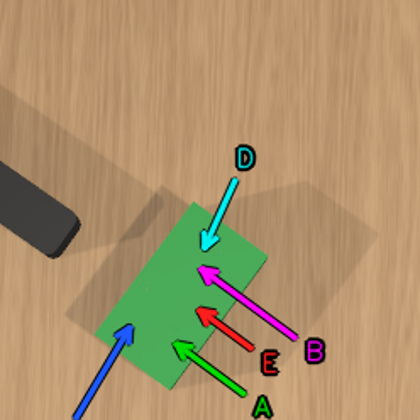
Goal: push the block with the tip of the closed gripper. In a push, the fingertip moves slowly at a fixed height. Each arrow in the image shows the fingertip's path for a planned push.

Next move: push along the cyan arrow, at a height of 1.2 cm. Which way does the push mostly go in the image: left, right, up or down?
down

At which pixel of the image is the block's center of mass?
(182, 297)

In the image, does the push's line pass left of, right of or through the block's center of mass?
Through it

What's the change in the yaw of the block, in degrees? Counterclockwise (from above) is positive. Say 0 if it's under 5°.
0
